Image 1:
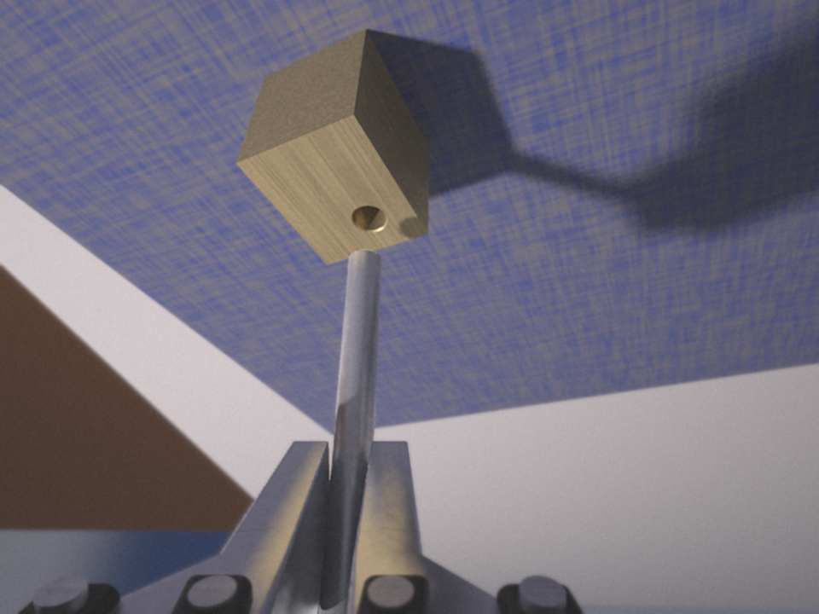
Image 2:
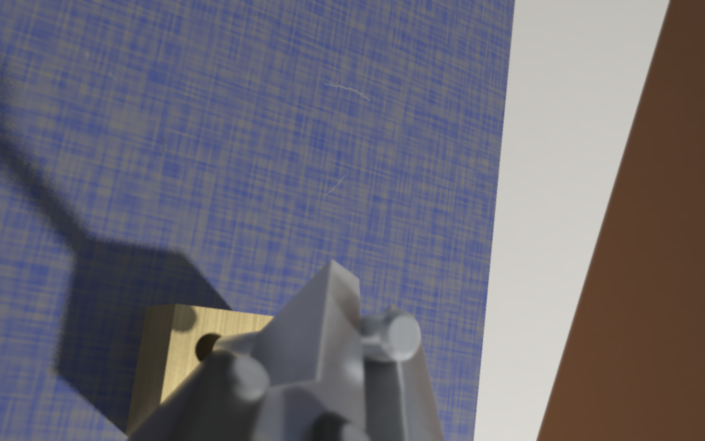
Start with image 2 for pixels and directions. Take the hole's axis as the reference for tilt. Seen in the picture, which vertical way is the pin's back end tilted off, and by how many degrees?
Up, 4°
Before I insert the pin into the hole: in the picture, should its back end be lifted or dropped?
Dropped
